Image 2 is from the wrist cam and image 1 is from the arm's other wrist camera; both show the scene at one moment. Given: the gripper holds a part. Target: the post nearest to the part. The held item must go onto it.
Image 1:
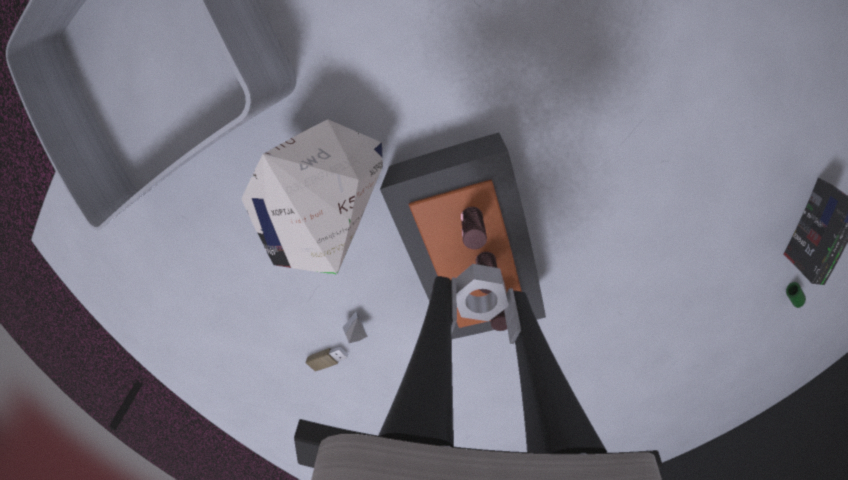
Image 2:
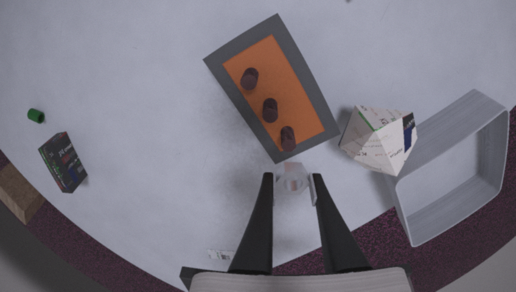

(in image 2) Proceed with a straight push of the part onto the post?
Yes. It's lined up and straight, so push it straight on.
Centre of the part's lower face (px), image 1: (479, 284)
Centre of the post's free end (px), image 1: (474, 239)
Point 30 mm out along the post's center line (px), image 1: (479, 277)
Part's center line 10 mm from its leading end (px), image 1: (481, 301)
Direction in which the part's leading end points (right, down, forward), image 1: [0.05, -0.53, 0.85]
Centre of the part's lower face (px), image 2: (291, 173)
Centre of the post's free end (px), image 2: (288, 146)
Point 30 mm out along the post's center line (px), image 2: (291, 169)
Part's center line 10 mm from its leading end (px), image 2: (292, 183)
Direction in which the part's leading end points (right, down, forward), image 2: [0.05, -0.53, 0.85]
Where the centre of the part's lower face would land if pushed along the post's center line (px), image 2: (288, 146)
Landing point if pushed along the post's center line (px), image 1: (474, 239)
